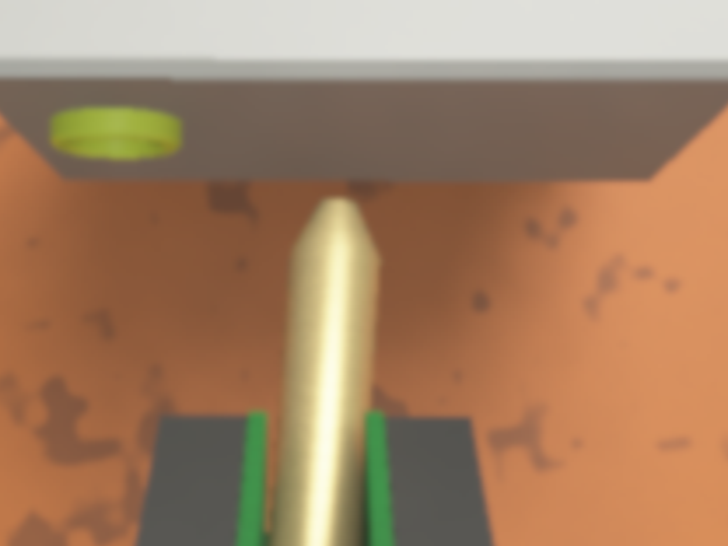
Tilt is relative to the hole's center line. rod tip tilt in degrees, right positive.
4.0

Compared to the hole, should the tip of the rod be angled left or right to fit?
Left.

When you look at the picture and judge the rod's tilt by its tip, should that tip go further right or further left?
The tip should go further left.

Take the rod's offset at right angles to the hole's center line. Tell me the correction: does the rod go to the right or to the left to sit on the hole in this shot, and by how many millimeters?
To the left, 20.5 millimeters

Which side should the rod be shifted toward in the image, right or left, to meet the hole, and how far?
Left, 20.5 mm

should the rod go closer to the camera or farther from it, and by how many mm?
farther from the camera, 17.6 mm

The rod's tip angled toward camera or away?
away

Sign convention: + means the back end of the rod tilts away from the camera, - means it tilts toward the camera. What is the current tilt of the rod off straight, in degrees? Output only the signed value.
-4.9
